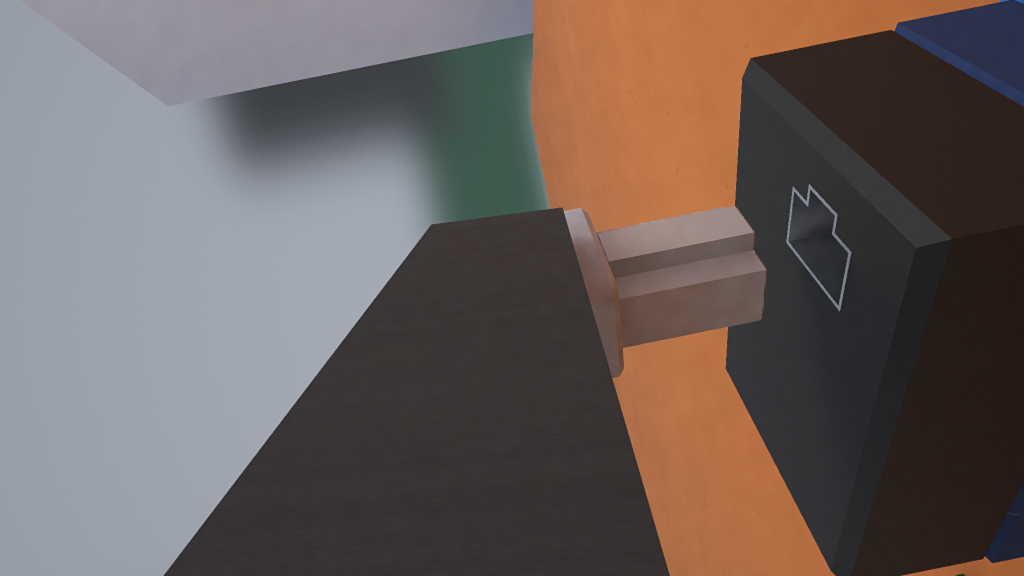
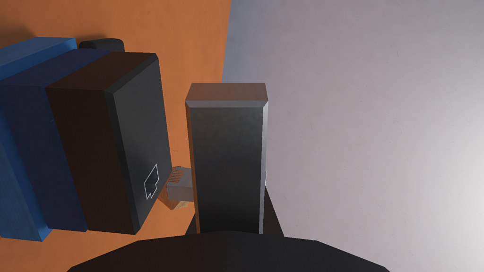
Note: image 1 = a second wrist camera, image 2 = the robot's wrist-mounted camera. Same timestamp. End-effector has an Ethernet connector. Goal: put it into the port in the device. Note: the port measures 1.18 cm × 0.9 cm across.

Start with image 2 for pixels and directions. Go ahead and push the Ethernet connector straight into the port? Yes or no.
Yes. It's lined up and straight, so push it straight in.
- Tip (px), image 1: (743, 261)
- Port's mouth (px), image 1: (816, 246)
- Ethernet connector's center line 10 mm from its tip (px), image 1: (651, 279)
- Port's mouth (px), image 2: (151, 181)
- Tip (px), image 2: (171, 182)
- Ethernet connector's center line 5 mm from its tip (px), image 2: (184, 183)
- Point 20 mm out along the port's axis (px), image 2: (203, 185)
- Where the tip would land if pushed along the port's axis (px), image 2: (151, 181)
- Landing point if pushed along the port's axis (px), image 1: (816, 246)
